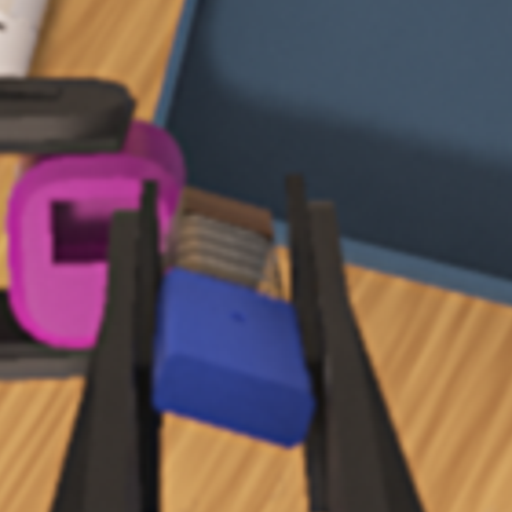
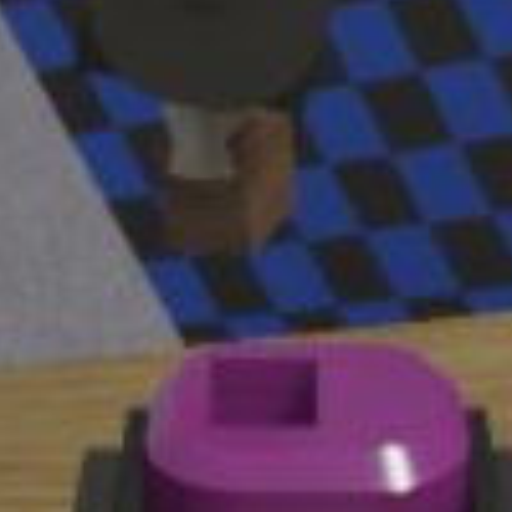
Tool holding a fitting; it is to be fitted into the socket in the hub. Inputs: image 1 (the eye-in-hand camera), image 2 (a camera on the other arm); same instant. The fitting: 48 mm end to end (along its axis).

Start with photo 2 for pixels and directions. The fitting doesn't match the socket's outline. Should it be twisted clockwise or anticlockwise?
anticlockwise
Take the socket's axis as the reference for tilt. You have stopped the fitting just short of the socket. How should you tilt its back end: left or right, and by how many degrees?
Right, 3.9°
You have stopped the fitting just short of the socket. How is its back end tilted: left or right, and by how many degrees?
Left, 3.9°
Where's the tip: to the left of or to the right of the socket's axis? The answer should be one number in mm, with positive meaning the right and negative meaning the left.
-2
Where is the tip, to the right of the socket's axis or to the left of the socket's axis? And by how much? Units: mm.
Left, 2 mm
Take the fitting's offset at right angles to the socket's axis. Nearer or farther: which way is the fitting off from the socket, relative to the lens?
Farther
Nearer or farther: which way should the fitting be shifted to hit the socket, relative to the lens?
Nearer
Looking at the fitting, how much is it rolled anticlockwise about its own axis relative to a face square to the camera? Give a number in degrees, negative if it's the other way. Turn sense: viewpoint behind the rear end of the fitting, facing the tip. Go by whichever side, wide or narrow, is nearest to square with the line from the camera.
-22.7
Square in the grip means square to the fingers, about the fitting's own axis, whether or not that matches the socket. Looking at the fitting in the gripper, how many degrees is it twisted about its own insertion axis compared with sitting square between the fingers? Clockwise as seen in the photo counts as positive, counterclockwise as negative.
19.2°
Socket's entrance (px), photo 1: [98, 231]
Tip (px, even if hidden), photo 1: [217, 226]
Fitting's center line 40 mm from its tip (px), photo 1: [230, 364]
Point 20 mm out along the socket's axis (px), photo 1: [90, 303]
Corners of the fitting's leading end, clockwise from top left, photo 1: [185, 186], [267, 211], [250, 266], [168, 242]
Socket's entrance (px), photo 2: [262, 391]
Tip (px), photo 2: [232, 228]
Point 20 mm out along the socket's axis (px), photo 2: [261, 117]
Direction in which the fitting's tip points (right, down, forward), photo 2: [0.07, 0.97, 0.24]
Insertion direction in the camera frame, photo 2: [0.00, 0.97, 0.25]
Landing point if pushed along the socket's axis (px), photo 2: [233, 310]
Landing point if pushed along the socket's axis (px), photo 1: [216, 205]
